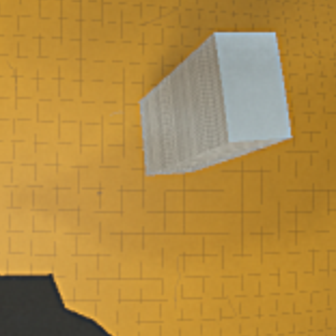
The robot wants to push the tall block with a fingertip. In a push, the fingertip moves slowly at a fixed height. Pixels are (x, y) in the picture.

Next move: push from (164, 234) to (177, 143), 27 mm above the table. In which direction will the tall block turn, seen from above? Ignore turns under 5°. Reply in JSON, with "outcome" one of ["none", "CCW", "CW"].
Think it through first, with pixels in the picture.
In the picture, it goes mostly up.
The center of mass is at (201, 116). Projected to the push's height, it's at (179, 128).
The push's line passes through the center of mass.
Pushing up, through the center of mass, slides it with almost no turn.
Answer: {"outcome": "none"}
